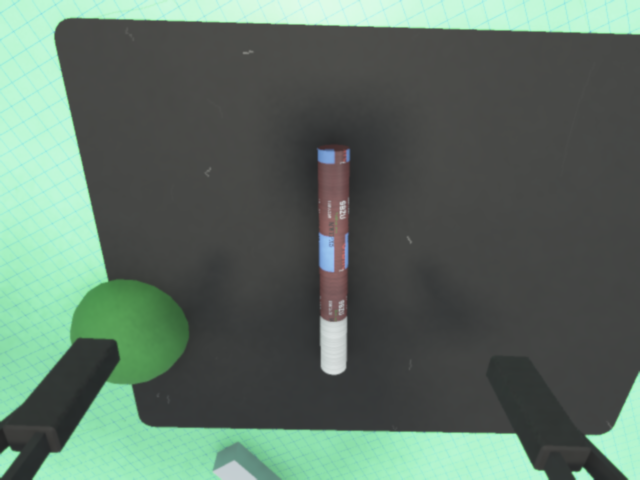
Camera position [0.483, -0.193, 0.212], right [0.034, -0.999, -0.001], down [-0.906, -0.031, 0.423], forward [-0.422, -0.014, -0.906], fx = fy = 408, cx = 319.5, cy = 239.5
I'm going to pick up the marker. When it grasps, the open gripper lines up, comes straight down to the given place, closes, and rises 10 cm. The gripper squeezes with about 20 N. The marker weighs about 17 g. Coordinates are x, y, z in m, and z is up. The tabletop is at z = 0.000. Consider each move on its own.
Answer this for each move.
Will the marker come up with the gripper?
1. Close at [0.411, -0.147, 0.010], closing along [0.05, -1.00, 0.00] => No
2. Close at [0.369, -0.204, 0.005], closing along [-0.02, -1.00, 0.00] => Yes
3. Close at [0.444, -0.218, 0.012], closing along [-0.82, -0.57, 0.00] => No
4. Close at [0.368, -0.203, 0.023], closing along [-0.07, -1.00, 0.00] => No
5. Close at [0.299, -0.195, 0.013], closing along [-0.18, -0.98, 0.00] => No
